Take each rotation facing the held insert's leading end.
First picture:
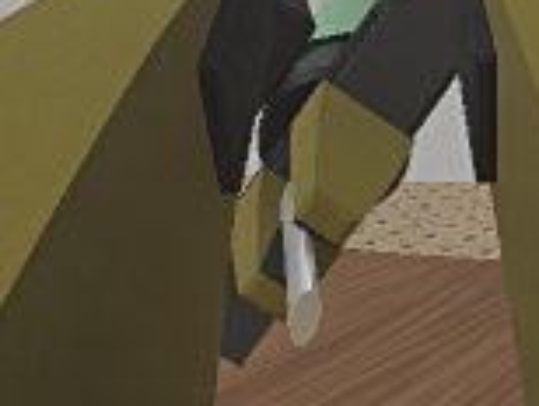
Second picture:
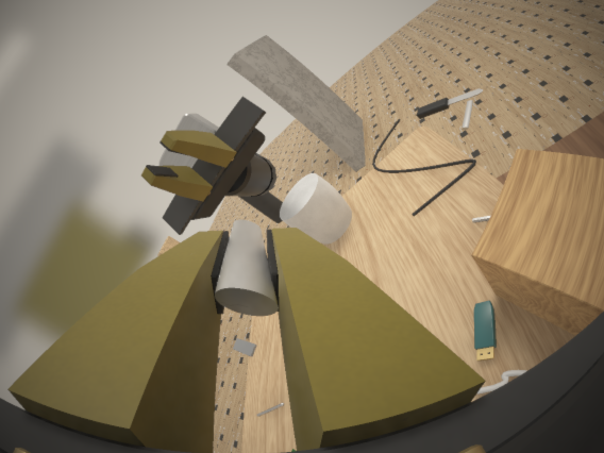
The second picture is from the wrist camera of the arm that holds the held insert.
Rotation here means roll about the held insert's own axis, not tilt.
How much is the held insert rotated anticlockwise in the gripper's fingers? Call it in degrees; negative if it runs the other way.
+19
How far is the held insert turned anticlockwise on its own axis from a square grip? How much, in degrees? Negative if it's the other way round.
+19
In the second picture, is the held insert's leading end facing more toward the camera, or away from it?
Away
